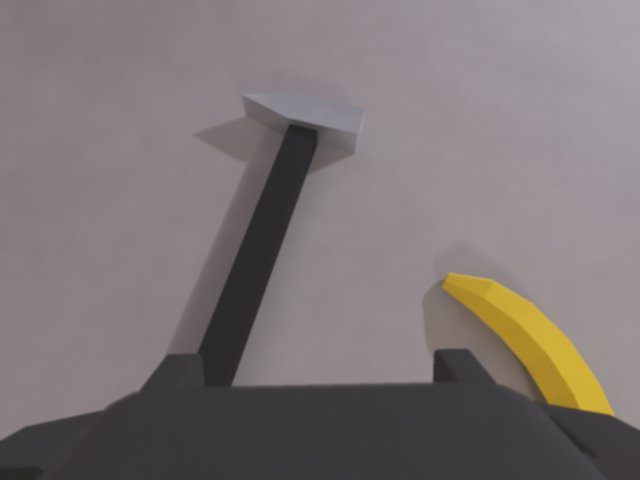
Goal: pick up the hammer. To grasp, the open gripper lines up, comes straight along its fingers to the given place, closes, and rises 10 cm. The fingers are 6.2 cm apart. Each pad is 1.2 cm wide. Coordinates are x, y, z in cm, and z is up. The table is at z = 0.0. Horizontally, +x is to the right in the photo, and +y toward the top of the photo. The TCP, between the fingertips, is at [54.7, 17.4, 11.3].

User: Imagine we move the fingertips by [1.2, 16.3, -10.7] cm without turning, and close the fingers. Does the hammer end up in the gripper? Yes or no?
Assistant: No

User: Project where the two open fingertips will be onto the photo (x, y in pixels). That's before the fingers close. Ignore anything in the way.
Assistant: [291, 142] and [383, 141]

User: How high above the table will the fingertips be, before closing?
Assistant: 0.5 cm

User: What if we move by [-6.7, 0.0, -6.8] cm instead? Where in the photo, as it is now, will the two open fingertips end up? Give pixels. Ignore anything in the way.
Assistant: [85, 396] and [233, 393]

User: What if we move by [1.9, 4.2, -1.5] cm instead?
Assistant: [283, 255] and [461, 252]
